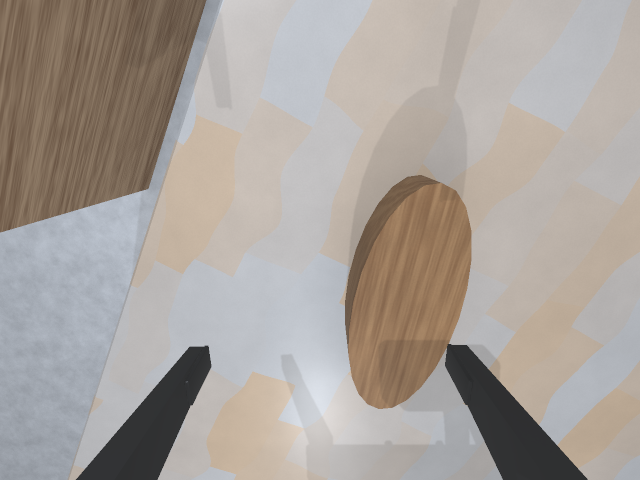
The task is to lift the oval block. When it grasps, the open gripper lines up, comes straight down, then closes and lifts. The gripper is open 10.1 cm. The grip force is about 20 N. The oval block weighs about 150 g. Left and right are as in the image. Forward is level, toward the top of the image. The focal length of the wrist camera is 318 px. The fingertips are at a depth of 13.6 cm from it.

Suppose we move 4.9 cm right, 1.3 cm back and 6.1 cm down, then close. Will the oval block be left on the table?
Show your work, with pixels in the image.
Open fingertips: [324, 310] and [486, 308]
Their height above the table: 2.0 cm
Way in: clear.
The fingers overlap it by 1.6 cm from their tips.
Width at the pads: 6.2 cm
Once gripped, the pads press on it head-on.
Weight: about 150 g
Center of mass: [399, 295], 0.9 cm horizontally from the middle of where it's gripped
The pads can hold that.
Answer: No

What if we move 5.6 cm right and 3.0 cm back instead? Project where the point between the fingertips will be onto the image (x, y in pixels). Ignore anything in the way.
[449, 411]

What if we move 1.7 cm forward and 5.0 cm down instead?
[326, 272]

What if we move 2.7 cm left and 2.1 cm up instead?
[254, 391]

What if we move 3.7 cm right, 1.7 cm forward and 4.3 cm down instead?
[395, 276]
